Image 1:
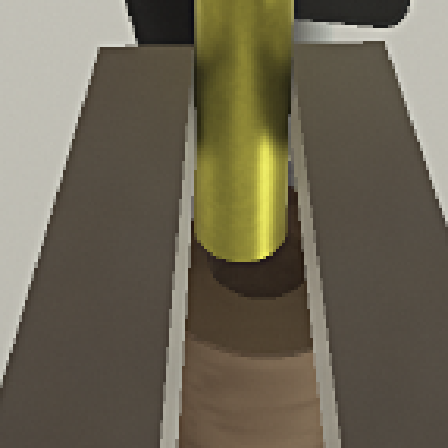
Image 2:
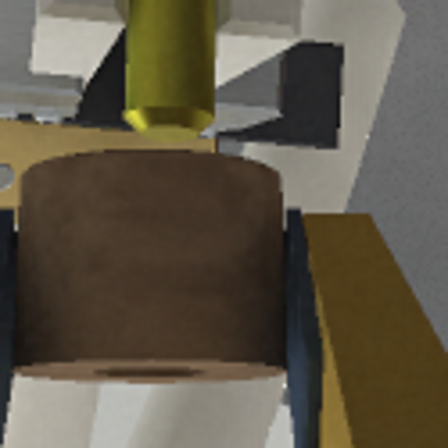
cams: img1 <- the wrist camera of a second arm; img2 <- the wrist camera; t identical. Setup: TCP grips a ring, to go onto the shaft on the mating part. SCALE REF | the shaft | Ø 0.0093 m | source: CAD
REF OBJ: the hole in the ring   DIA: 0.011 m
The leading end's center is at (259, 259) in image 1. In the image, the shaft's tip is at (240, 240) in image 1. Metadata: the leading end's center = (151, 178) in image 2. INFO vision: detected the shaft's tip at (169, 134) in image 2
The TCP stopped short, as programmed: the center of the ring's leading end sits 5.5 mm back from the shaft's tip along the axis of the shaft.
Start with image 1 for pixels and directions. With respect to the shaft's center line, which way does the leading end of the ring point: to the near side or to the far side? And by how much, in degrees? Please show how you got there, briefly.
Leading end at (259, 259)
10 mm back along its center line: (254, 334)
If it were straight, that would be at (257, 333)
The difference has a component of 1.3 px to the near side
At about 7.32 px/mm, that's 1.3 / 7.32 = 0.2 mm
Its back end leans asin(0.2 / 10) = 1° that way, so its leading end points to the far side
So: 1 deg to the far side

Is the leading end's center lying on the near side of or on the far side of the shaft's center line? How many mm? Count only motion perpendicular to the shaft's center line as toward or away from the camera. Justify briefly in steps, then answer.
Image 1: leading end at (259, 259), shaft at (240, 240)
Image 2: leading end at (151, 178), shaft at (169, 134)
Let g be the gap along the axis, d the offset away from image 1's camera, and s the offset to the right in image 1
s ≈ 2.0 mm
In image 1 it looks 1.8 mm out along the axis: 0.75 g - 0.67 d + 0.01 s = 1.8
In image 2 it looks 4.4 mm out along the axis: 0.96 g - 0.26 d - 0.02 s = 4.4
Solving: g = 5.6 mm, d = 3.6 mm
So: 3.6 mm to the far side
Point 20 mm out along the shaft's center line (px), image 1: (237, 391)
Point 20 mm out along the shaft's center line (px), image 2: (164, 335)
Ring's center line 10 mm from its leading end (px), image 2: (150, 282)
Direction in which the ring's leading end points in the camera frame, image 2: [0.00, -0.92, 0.39]
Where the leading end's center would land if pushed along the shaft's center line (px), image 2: (152, 123)
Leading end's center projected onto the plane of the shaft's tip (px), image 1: (260, 216)
